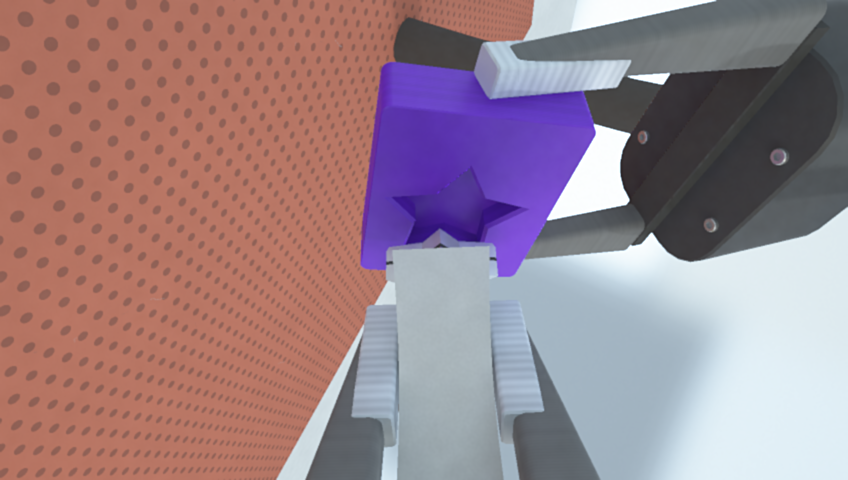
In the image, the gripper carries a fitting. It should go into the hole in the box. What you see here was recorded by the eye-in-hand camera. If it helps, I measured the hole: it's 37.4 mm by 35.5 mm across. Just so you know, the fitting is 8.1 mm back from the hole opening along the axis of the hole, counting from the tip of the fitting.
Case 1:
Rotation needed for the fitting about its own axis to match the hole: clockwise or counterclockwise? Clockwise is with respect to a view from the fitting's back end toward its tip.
Clockwise
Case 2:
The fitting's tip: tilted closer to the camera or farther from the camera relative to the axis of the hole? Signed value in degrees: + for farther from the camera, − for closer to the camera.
-11
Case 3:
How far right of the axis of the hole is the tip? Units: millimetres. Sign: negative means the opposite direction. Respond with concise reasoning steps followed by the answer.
Tip at (440, 251), hole at (453, 218)
Gap along the axis ≈ 8.1 mm
Pushed straight in, it lands at (439, 228)
Its miss has a component of 15.0 px left
Scale that way ≈ 3.47 px/mm
Offset = 15.0 / 3.47 = 4.3 mm
=> -4.3
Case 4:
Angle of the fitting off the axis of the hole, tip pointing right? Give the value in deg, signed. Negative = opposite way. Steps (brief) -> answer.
Tip at (440, 251)
50 mm back along its center line: (448, 440)
If it were straight, that would be at (453, 433)
The difference has a component of 6.6 px left
At about 4.26 px/mm, that's 6.6 / 4.26 = 1.5 mm
Its back end leans asin(1.5 / 50) = 2° that way, so its tip points right
=> 2
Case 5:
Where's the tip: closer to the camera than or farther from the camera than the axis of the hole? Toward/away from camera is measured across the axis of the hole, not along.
Farther
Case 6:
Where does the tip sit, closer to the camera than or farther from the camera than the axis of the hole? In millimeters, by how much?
Farther, 4.5 mm
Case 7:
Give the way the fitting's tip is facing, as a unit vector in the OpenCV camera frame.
[-0.02, -0.91, 0.42]
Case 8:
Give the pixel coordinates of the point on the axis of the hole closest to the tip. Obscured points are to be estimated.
(455, 241)
